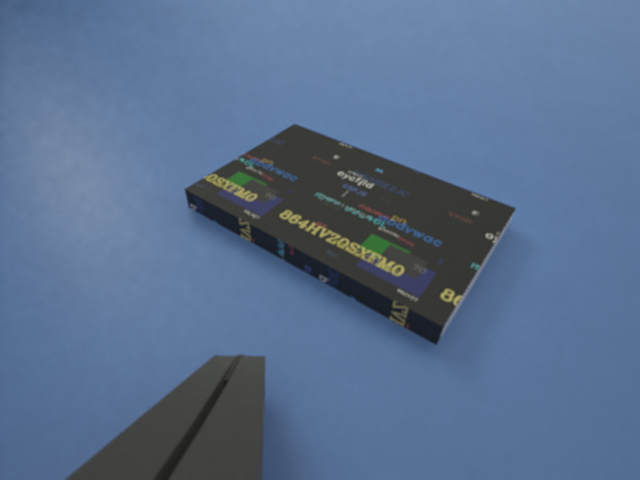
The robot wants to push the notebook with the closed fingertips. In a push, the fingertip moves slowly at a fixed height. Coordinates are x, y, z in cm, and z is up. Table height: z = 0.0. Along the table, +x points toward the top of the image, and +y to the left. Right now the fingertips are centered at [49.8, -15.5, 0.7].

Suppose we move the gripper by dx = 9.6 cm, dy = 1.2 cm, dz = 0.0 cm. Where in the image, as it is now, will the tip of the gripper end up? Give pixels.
[242, 190]

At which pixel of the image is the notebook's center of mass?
[348, 207]

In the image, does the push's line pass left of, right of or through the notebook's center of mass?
Left of it

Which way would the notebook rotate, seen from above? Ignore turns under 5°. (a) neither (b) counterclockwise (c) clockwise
c
